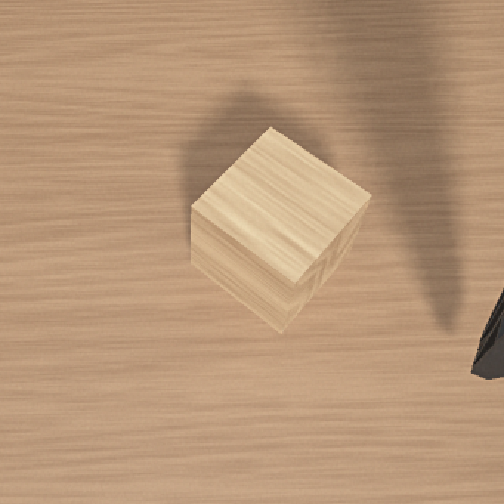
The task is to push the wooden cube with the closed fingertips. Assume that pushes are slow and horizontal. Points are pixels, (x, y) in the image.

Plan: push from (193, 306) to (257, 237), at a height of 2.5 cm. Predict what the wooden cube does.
It slides along with almost no turn.
